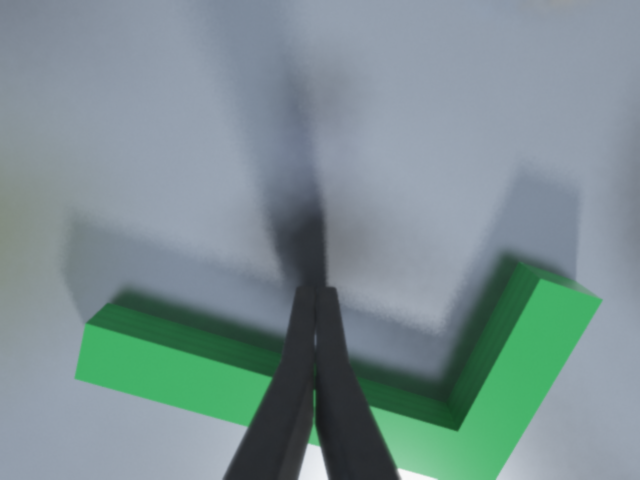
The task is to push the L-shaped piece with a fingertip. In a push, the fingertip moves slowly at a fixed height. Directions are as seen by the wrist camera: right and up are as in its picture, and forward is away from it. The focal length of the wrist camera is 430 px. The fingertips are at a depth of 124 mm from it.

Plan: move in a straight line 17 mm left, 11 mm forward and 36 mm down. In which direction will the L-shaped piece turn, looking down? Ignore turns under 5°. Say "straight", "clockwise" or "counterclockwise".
counterclockwise

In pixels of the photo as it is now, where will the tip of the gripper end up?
[261, 426]

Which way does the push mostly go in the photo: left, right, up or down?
down

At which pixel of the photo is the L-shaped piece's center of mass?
[361, 388]

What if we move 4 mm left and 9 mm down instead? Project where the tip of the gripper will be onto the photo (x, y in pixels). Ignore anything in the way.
[301, 350]

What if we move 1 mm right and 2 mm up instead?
[320, 310]
